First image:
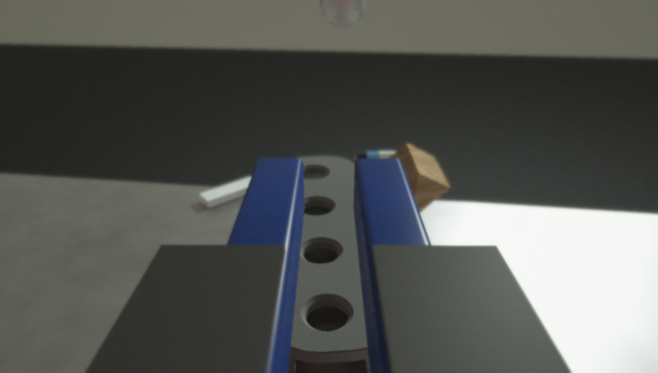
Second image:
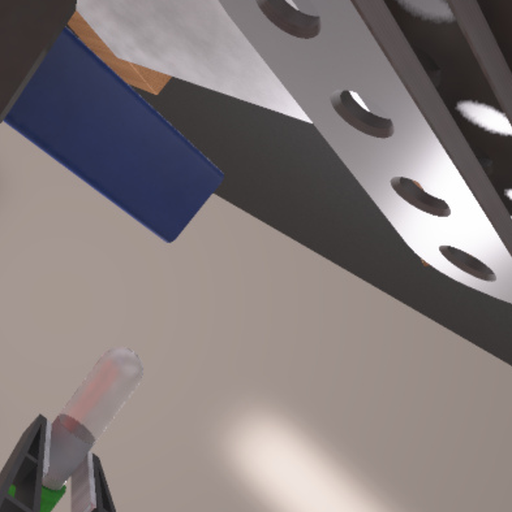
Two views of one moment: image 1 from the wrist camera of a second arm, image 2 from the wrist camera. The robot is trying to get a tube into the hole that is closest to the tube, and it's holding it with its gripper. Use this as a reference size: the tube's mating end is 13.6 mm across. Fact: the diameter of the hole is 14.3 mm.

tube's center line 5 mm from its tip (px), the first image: (343, 9)
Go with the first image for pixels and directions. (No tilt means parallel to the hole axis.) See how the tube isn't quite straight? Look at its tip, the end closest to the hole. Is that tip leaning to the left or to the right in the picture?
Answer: Right
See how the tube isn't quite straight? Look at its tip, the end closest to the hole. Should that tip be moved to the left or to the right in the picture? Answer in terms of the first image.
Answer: Left
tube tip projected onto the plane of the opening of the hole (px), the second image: (340, 119)
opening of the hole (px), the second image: (361, 114)
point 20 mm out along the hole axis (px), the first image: (320, 205)
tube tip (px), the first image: (344, 26)
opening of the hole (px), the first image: (321, 249)
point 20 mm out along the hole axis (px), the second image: (302, 180)
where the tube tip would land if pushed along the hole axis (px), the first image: (343, 243)
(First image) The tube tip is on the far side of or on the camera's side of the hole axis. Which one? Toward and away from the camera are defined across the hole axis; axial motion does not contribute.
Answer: far side
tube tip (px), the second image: (133, 352)
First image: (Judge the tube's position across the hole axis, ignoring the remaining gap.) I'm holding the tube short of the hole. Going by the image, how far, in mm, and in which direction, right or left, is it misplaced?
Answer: 9 mm, right
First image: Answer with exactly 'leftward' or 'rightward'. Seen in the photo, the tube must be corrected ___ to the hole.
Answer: leftward
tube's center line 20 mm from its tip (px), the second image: (93, 405)
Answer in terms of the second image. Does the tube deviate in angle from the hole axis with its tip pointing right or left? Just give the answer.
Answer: left
